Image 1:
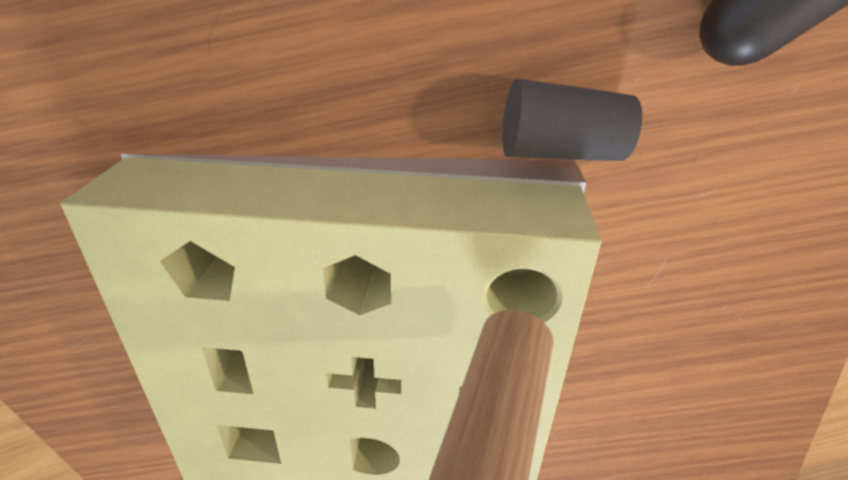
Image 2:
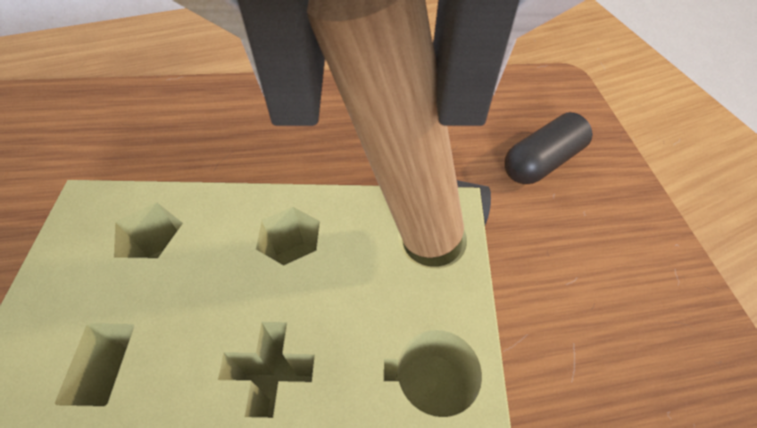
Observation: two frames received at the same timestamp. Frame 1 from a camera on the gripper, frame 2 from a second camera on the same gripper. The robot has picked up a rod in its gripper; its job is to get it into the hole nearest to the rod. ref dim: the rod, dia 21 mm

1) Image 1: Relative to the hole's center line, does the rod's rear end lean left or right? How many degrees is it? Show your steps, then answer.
Tip at (517, 337)
30 mm back along its center line: (494, 421)
If it were straight, that would be at (525, 425)
The difference has a component of 30.2 px left
At about 4.1 px/mm, that's 30.2 / 4.1 = 7.4 mm
Its rear end leans asin(7.4 / 30) = 14° that way, so its tip points right
So: 14° left
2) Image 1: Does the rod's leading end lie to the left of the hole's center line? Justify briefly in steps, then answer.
Tip at (517, 337), hole at (521, 299)
Gap along the axis ≈ 12.8 mm
Pushed straight in, it lands at (514, 308)
Its miss has a component of 8.1 px left
Scale that way ≈ 3.23 px/mm
Offset = 8.1 / 3.23 = 2.5 mm
So: yes
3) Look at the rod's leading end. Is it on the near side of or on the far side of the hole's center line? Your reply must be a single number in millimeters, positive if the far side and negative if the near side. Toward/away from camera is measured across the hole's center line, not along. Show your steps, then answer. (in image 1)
Image 1: tip at (517, 337), hole at (521, 299)
Image 2: tip at (431, 228), hole at (432, 238)
Let g be the gap along the axis, d the offset away from image 1's camera, and s the offset to the right in image 1
s ≈ -2.5 mm
In image 1 it looks 10.9 mm out along the axis: 0.65 g + 0.76 d + 0.01 s = 10.9
In image 2 it looks 3.0 mm out along the axis: 0.52 g - 0.78 d + 0.35 s = 3.0
Solving: g = 12.7 mm, d = 3.5 mm
So: 3.5
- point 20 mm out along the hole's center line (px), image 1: (527, 346)
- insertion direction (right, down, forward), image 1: [0.09, -0.55, 0.83]
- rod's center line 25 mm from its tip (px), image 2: (419, 185)
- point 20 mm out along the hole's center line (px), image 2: (439, 206)
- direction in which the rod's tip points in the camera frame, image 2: [0.25, 0.52, 0.82]
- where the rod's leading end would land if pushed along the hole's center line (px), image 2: (428, 247)
